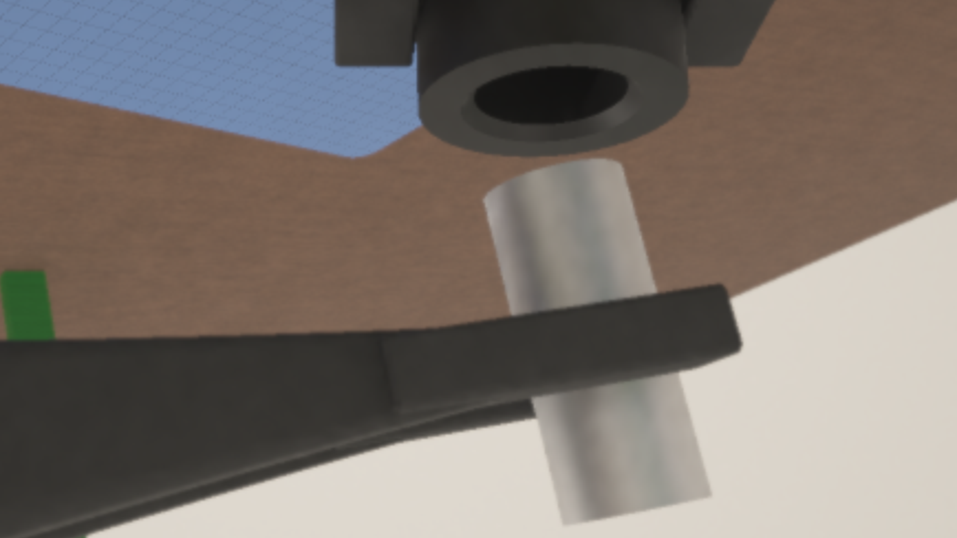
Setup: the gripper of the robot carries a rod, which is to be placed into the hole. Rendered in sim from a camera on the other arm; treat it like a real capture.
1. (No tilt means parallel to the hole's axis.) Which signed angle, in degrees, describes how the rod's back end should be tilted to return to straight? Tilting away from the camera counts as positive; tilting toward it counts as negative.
-6°

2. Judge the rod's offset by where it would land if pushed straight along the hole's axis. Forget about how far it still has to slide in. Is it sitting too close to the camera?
Yes

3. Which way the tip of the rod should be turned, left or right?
It should be turned to the right.
